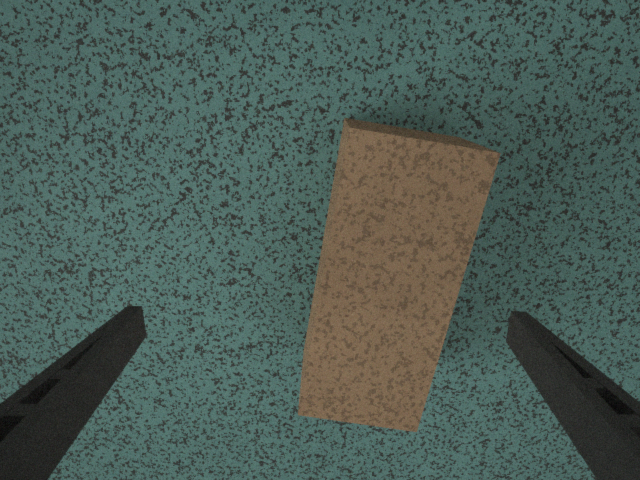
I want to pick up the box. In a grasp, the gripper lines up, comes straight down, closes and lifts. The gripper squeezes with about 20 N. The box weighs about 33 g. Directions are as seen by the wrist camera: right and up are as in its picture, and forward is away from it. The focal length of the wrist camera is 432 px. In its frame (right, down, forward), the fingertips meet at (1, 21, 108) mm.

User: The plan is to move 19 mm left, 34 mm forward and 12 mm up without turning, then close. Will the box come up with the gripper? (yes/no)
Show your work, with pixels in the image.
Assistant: Open fingertips: (126, 266) and (403, 269)
Their height above the table: 19 mm
Way in: a finger hits the box at (412, 306).
Answer: no

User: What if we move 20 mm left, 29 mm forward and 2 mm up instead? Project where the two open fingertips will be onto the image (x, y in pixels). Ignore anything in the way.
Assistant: (119, 296) and (405, 300)

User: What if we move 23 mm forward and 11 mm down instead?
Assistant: (174, 342) and (475, 347)
